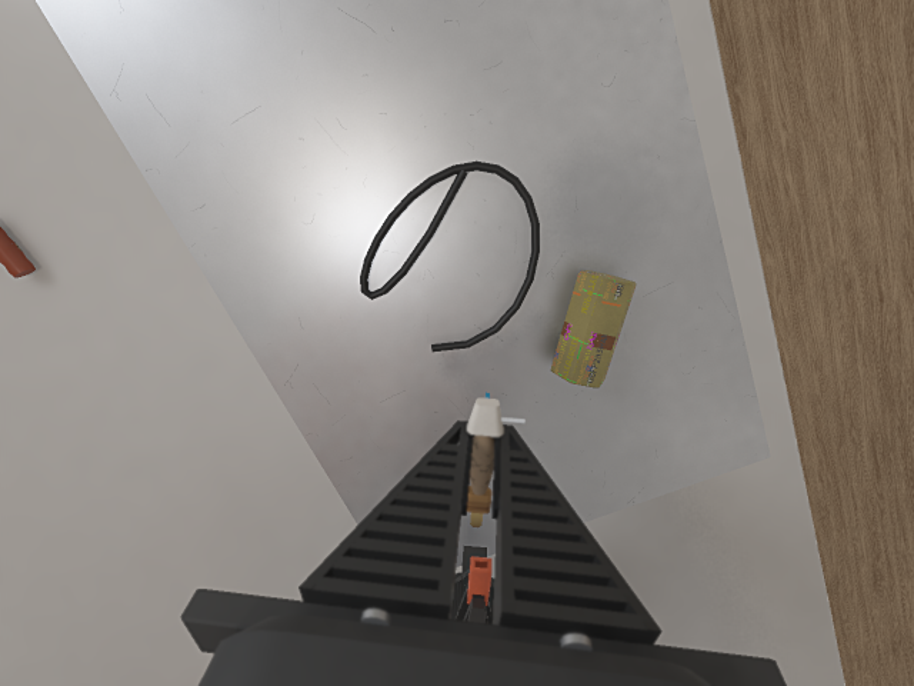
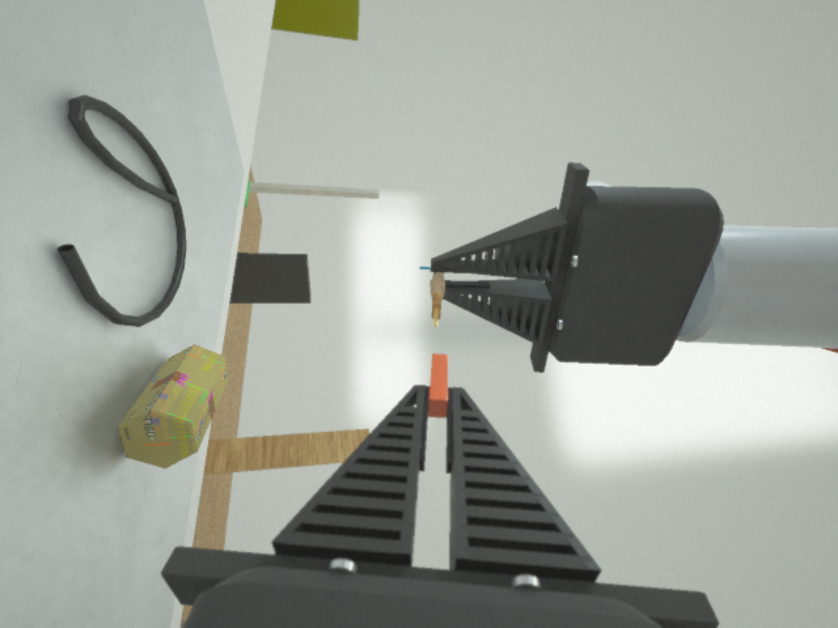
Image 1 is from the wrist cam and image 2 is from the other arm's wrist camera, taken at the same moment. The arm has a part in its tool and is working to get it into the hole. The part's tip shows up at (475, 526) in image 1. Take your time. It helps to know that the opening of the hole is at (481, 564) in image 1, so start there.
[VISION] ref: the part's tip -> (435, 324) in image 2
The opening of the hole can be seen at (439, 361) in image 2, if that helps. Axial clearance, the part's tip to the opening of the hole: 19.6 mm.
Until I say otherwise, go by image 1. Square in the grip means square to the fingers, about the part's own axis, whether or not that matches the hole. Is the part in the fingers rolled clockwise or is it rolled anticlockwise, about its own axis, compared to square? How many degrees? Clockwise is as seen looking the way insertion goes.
Can't tell exactly from this view: somewhere between 18° clockwise and 12° anticlockwise. I'd look again from closer, or from another side.
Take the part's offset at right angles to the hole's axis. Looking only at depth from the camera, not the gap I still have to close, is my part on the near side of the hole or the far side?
It's on the far side.
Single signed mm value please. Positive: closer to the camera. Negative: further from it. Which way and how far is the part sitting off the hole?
-2.1
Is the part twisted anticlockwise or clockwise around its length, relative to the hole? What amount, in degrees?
Unclear from this view: somewhere between 16° clockwise and 14° anticlockwise. I'd look again from closer, or from another side.
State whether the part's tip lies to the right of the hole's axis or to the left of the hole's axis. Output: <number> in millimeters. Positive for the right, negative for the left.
-3.6
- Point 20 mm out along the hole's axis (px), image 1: (485, 532)
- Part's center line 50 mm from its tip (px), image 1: (485, 423)
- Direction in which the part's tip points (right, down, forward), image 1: [-0.04, 0.84, 0.54]
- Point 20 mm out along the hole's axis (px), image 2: (440, 331)
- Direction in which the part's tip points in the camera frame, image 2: [-0.07, 0.54, -0.84]
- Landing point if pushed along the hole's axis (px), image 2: (433, 354)
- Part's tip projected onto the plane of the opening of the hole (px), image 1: (472, 557)
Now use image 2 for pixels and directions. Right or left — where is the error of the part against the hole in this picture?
Left
